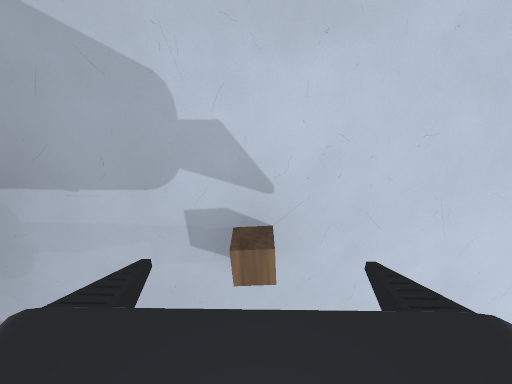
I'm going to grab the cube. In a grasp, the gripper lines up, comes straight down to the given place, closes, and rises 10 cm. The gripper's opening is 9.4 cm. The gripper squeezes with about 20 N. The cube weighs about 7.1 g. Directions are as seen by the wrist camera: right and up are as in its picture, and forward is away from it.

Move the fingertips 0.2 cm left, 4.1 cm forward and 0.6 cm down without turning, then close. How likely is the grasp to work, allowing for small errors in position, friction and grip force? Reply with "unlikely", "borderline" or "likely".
likely
